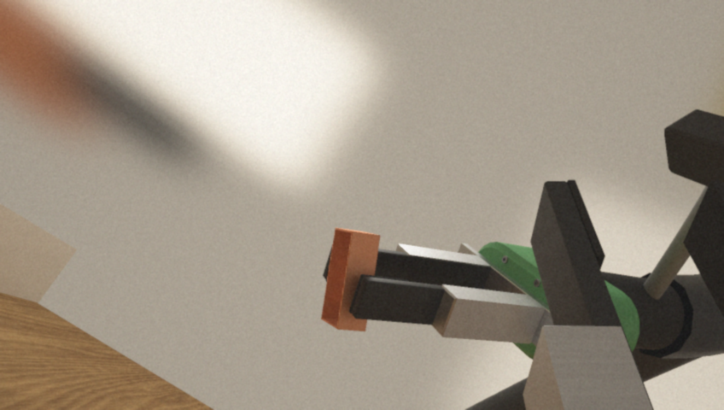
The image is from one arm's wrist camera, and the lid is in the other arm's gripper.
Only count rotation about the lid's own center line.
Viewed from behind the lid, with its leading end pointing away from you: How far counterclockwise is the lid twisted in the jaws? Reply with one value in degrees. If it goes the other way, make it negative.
-18
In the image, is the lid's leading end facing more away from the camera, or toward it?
toward
